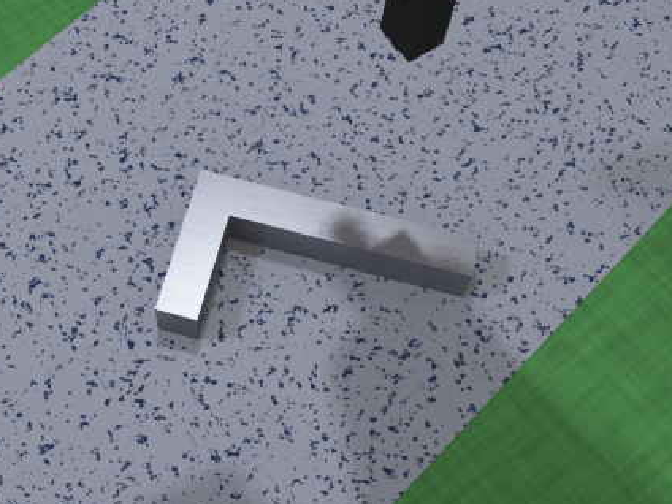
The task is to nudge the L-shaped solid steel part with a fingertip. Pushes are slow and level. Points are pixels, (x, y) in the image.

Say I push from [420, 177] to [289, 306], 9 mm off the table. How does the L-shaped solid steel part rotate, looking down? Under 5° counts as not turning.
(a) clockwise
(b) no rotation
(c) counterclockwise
a
